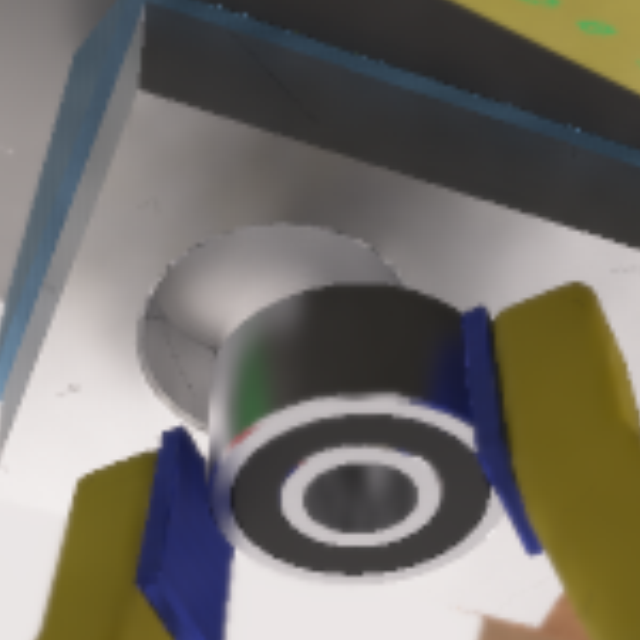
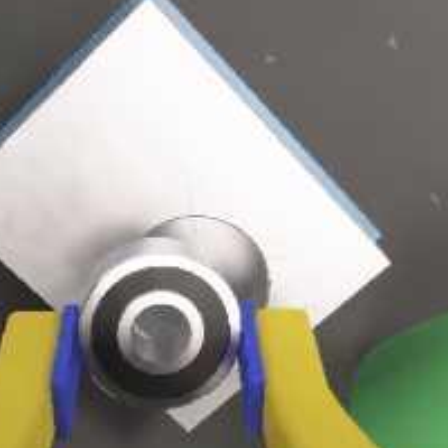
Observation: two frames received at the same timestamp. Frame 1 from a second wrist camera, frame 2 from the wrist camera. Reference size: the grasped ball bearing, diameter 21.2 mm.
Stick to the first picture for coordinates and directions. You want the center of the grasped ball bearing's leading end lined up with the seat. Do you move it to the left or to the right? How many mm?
left, 5 mm
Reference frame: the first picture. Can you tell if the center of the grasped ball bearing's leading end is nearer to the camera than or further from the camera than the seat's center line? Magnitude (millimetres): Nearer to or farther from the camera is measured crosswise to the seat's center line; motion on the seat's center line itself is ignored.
nearer, 2 mm
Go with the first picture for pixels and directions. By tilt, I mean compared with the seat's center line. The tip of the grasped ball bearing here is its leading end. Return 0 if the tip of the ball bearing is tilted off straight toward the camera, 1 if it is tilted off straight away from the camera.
0
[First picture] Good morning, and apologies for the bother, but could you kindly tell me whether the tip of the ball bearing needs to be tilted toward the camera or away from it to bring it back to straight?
Away
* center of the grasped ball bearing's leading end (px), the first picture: (354, 385)
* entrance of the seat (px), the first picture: (280, 341)
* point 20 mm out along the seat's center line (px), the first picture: (287, 522)
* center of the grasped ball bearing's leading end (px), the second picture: (155, 311)
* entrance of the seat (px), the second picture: (195, 287)
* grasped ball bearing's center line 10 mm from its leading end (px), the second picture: (160, 332)
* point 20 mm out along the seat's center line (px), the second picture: (200, 344)
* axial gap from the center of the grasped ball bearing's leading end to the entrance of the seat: 9 mm
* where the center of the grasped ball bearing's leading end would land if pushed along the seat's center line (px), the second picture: (155, 289)
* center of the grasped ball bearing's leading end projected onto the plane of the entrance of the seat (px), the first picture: (348, 313)
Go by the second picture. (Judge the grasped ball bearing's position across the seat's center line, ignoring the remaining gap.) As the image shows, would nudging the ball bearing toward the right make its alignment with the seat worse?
No
